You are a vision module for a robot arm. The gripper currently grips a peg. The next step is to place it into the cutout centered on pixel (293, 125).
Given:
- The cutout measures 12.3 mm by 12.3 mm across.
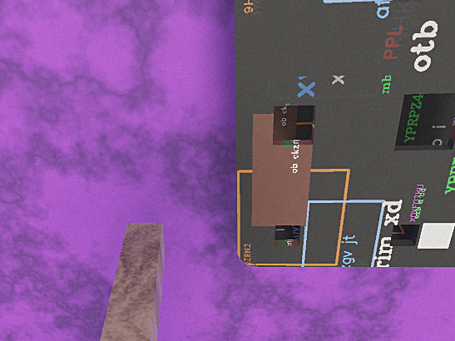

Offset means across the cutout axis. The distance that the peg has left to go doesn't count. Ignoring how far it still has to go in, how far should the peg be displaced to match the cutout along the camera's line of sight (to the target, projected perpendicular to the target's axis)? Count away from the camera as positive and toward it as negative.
-40 mm

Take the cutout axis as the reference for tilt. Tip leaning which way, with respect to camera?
Away from the camera.

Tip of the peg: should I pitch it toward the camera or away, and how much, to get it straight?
Toward, 2°

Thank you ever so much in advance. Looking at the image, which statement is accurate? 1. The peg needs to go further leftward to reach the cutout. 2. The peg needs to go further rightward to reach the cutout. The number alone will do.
2

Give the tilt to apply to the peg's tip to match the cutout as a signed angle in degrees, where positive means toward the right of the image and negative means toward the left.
+5°

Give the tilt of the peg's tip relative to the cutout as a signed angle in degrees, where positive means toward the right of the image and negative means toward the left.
-5°
